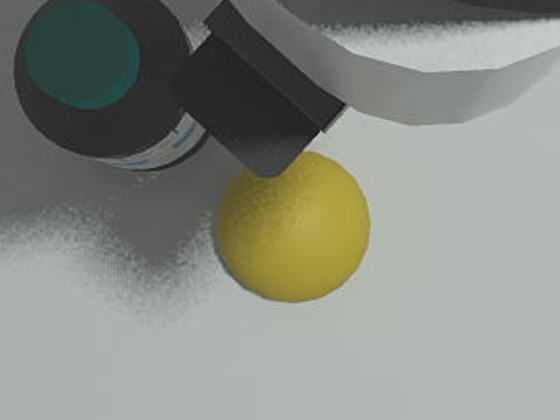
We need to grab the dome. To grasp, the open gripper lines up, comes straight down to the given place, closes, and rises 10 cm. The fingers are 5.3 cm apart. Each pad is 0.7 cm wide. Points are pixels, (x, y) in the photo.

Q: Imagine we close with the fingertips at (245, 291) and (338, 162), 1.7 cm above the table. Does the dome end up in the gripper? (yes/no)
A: no
